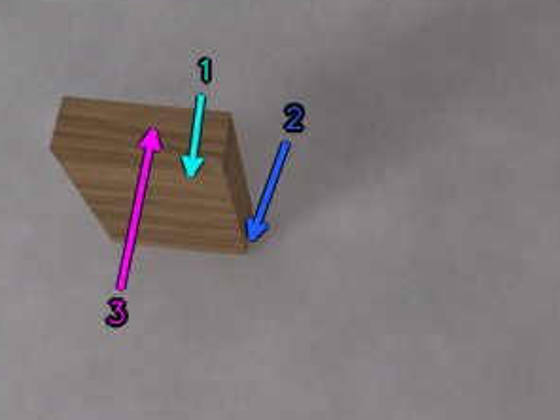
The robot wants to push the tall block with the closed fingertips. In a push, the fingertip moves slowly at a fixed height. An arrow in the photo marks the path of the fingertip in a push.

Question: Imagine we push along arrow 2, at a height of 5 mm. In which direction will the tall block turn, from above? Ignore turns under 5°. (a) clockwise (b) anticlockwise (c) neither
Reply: a
